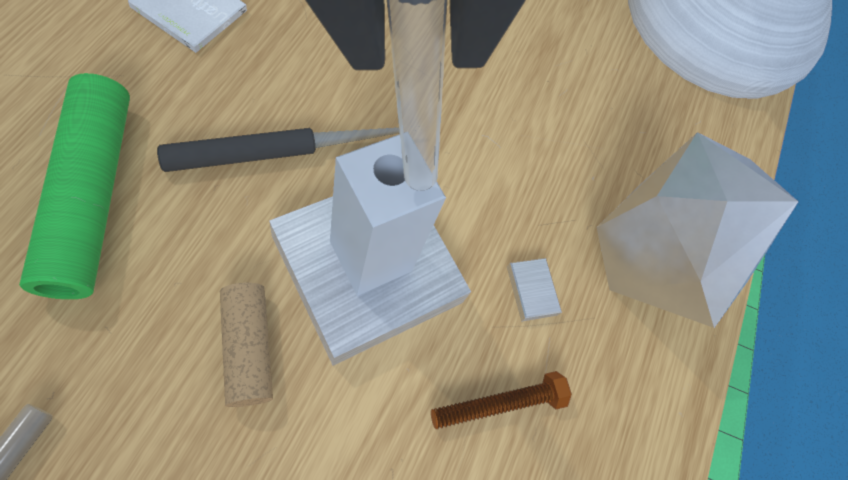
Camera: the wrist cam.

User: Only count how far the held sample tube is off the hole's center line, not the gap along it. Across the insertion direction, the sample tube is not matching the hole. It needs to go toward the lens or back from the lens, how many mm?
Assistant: Back from the lens, 3 mm.
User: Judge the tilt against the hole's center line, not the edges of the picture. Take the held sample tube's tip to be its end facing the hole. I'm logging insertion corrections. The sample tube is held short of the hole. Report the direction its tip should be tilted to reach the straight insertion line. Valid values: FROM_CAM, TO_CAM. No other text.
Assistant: TO_CAM
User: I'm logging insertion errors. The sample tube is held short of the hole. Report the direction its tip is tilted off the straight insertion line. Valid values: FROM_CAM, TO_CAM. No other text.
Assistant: FROM_CAM
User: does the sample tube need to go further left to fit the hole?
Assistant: yes
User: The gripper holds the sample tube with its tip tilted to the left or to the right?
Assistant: The tip is tilted to the right.
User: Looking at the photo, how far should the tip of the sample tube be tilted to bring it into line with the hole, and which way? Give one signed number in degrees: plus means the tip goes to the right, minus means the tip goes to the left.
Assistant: -8°
